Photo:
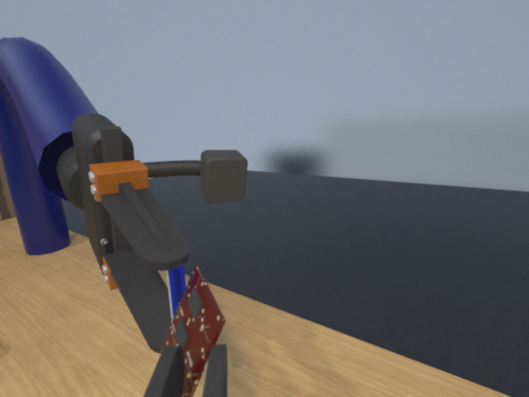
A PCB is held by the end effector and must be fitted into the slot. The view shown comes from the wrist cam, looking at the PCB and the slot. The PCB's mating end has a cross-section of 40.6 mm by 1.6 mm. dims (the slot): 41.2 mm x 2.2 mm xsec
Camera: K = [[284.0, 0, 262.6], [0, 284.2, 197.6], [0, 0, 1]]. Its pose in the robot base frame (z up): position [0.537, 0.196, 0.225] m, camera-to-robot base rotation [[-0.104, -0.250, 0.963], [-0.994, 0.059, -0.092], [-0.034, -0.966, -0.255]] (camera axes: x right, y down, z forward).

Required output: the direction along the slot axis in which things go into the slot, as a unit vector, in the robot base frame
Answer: [0.95, 0.30, 0.04]

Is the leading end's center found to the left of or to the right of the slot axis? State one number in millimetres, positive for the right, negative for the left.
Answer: -0.3

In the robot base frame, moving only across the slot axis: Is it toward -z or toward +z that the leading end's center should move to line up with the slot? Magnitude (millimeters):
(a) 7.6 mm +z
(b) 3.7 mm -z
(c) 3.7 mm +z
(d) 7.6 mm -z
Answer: b

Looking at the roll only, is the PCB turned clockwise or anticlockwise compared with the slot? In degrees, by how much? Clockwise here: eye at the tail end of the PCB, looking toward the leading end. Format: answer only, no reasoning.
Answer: 26° clockwise

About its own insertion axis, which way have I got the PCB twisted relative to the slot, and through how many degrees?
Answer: Clockwise, through 26 degrees.

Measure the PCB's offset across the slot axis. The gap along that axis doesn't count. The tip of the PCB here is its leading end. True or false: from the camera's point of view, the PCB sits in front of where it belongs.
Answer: True

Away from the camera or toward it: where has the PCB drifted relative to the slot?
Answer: Toward it

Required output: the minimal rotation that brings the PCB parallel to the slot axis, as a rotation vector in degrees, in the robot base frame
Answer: [0, 1, -2]

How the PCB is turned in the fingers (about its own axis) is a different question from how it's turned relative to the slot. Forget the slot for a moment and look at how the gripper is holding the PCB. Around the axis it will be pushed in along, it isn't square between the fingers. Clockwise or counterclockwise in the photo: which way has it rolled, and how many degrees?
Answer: clockwise, 27 degrees

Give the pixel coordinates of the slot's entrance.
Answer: (180, 311)

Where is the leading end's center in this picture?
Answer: (179, 307)

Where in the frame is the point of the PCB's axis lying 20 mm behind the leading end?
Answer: (188, 338)

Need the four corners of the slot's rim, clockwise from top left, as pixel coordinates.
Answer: (174, 270), (179, 269), (186, 347), (182, 349)

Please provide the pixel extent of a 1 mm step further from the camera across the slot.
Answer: 1.9

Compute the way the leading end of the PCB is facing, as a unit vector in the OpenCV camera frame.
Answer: [-0.43, -0.26, 0.86]

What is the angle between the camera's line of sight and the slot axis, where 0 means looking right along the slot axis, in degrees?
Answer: 37

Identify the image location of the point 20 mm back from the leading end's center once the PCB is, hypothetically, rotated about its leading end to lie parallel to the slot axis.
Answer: (186, 338)

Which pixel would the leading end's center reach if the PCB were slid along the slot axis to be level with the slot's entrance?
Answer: (178, 304)

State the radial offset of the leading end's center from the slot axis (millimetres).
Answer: 3.7
